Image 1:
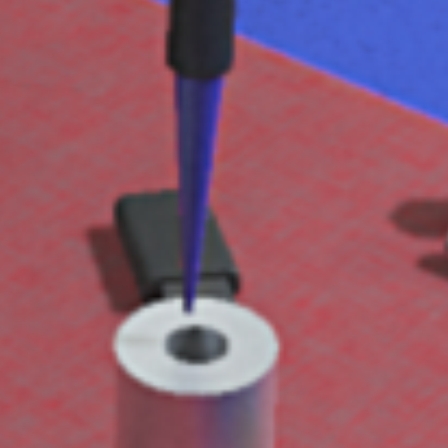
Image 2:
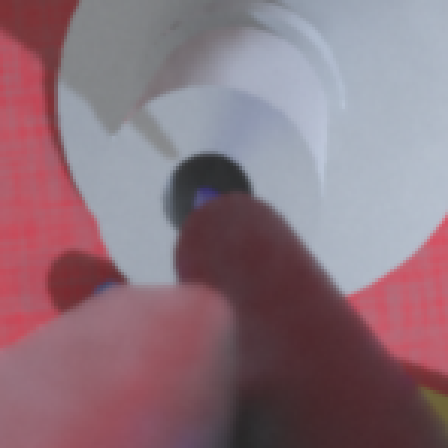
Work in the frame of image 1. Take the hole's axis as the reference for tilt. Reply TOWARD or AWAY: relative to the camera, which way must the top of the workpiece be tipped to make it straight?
TOWARD
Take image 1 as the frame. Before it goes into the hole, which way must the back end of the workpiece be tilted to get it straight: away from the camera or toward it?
The back end must be tilted 12° toward the camera.
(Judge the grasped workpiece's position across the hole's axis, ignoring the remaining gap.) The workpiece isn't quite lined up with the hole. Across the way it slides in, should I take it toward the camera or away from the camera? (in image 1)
toward
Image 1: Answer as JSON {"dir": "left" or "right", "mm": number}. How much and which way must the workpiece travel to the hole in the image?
{"dir": "right", "mm": 1}
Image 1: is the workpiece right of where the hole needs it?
no
